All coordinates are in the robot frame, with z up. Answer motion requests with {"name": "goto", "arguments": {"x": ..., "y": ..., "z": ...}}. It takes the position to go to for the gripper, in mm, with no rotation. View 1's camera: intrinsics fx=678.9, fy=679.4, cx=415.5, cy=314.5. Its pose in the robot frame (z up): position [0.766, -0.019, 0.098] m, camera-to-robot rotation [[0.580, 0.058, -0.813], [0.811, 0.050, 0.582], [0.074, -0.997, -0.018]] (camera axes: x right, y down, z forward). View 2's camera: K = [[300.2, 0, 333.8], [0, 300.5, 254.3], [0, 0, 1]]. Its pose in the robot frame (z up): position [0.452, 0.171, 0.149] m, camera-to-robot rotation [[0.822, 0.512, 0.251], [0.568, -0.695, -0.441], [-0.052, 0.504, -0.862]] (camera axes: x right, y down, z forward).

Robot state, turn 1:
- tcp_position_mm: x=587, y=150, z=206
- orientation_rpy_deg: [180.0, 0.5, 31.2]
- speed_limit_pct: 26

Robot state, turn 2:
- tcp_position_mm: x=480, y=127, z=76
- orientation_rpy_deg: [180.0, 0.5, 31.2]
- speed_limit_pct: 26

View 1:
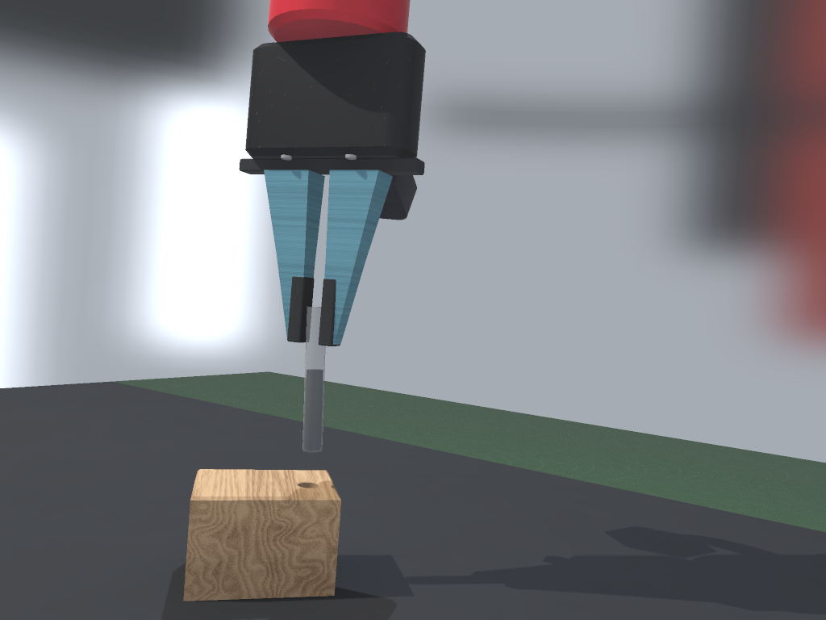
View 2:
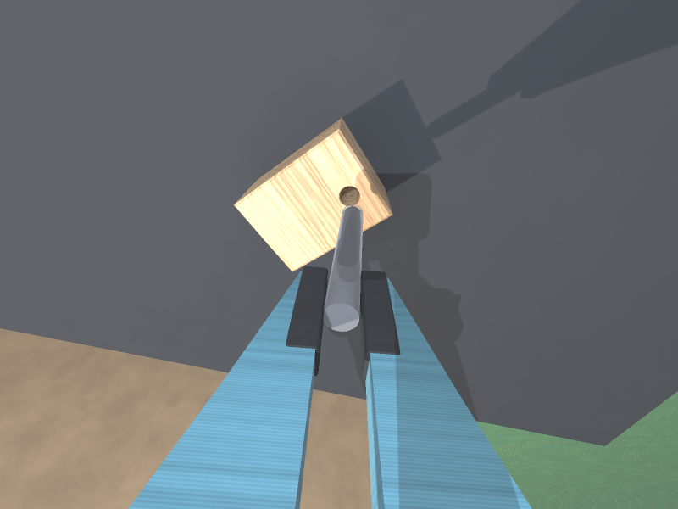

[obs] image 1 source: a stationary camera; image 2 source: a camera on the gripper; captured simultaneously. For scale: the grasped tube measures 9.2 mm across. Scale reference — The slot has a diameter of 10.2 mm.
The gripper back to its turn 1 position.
{"name": "goto", "arguments": {"x": 587, "y": 150, "z": 206}}
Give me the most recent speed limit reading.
26%
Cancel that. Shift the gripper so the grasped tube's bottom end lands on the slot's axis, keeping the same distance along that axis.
{"name": "goto", "arguments": {"x": 478, "y": 128, "z": 76}}
